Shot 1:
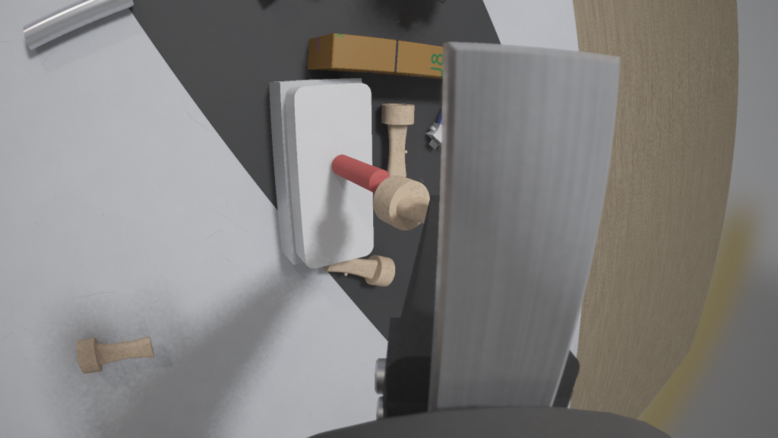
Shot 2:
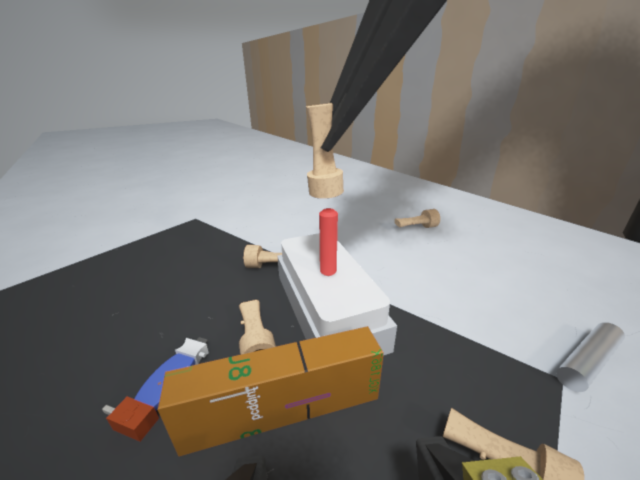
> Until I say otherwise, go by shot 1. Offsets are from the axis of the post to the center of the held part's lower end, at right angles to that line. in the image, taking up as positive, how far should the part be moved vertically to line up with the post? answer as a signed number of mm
+4.4 mm
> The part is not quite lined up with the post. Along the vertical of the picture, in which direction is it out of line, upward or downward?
Downward
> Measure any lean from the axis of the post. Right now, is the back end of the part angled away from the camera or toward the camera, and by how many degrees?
Away from the camera, 4 degrees
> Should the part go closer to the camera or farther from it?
Closer
